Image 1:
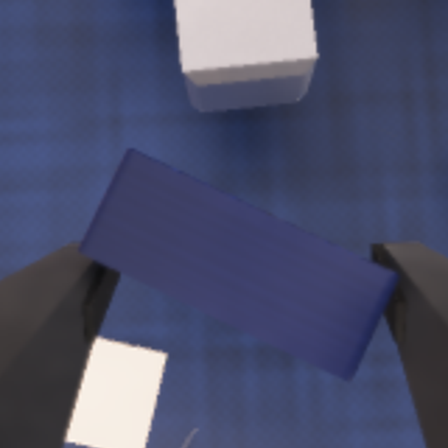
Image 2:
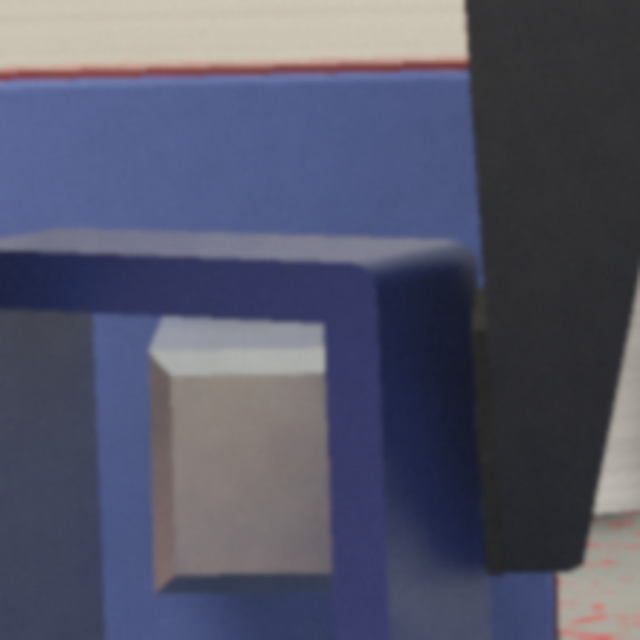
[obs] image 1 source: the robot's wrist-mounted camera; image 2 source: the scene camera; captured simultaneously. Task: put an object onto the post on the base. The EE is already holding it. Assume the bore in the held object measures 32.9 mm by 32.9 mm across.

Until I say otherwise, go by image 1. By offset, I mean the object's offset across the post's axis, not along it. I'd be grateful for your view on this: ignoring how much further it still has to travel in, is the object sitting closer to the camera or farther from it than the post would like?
closer

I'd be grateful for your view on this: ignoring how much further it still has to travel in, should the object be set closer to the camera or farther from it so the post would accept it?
farther

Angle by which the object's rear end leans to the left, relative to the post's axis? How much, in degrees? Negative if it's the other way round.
+32

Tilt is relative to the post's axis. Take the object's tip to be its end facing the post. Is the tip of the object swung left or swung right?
It's swung right.

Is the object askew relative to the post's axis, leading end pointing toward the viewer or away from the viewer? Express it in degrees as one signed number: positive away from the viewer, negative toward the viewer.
-2
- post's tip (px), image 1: (250, 94)
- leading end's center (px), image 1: (260, 218)
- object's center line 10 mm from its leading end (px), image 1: (235, 273)
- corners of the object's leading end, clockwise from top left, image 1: (125, 144), (403, 276), (357, 272), (161, 178)
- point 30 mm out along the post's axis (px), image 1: (270, 267)
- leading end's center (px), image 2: (261, 490)
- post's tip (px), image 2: (272, 473)
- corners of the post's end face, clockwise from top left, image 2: (170, 375), (369, 372), (374, 571), (175, 574)
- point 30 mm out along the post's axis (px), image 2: (270, 519)
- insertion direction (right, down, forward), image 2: [0.08, 0.02, 1.00]
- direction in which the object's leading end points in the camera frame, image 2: [0.59, -0.04, 0.81]
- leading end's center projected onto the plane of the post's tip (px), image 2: (263, 458)
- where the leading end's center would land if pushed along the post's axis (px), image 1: (246, 93)

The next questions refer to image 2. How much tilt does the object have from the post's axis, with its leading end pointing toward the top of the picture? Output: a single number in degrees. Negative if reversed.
+3

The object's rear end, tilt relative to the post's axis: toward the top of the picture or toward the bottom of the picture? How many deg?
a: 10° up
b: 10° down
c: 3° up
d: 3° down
d

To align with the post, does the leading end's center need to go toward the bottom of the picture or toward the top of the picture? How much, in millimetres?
1.3 mm down
